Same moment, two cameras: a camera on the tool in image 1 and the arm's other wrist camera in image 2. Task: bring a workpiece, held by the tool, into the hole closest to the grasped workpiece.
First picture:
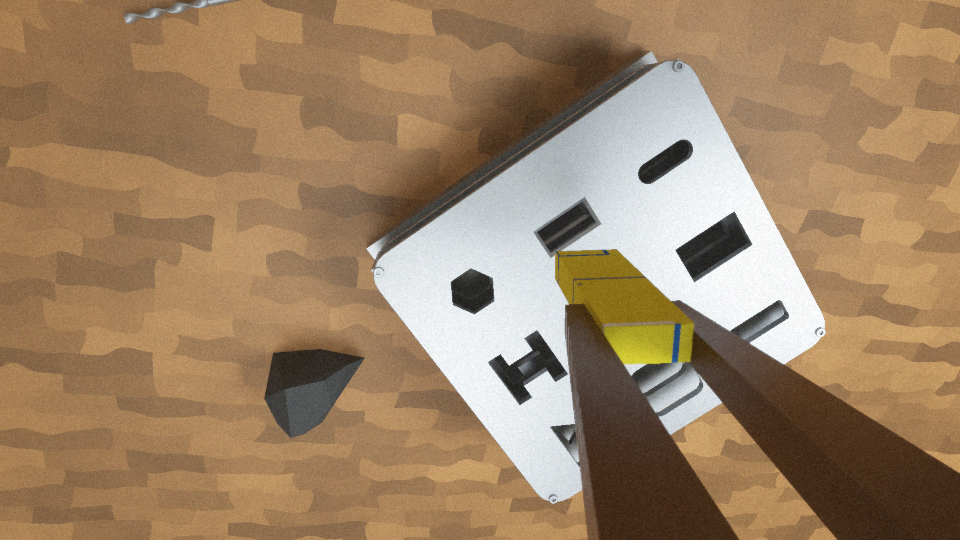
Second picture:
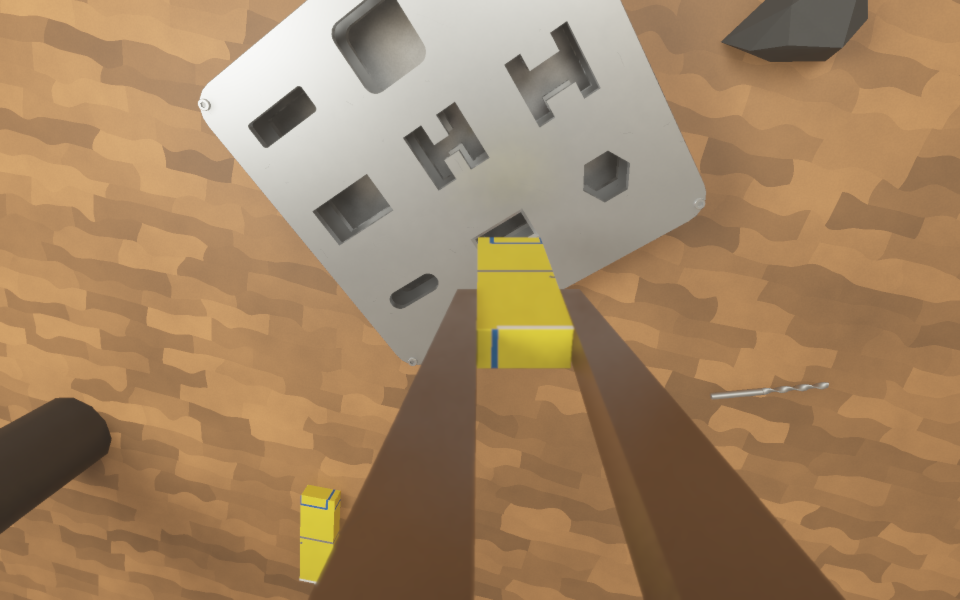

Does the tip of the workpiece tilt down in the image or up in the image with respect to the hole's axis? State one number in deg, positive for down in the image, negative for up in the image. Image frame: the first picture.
-1
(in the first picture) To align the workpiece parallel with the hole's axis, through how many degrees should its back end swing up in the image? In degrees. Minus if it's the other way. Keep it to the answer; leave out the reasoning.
1
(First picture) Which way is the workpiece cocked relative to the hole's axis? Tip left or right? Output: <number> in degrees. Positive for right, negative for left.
2
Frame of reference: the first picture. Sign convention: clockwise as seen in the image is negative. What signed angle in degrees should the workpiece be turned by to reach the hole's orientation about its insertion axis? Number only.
33
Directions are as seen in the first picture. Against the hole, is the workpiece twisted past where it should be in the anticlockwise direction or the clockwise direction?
clockwise
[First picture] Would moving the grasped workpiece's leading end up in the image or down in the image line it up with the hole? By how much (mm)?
7.0 mm up
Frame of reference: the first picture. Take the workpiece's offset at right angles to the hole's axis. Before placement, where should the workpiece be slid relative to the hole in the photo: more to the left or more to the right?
It should be slid more to the right.
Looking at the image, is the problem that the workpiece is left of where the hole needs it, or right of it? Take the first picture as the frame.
It's left of it.
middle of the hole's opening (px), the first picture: [567, 227]
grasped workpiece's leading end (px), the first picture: [585, 263]
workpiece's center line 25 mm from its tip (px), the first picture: [600, 283]
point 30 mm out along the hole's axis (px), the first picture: [584, 242]
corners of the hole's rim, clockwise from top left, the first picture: [537, 232], [583, 201], [597, 223], [551, 253]
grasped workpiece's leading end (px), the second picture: [508, 251]
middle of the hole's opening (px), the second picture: [504, 237]
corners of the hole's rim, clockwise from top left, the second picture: [474, 240], [520, 212], [534, 234], [488, 261]
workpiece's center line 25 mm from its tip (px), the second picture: [512, 274]
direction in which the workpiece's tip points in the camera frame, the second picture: [0.00, -0.41, 0.91]
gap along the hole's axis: 37.1 mm
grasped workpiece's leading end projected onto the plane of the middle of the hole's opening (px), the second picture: [507, 223]
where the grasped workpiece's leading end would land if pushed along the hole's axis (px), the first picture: [564, 242]
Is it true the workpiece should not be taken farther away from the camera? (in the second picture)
No
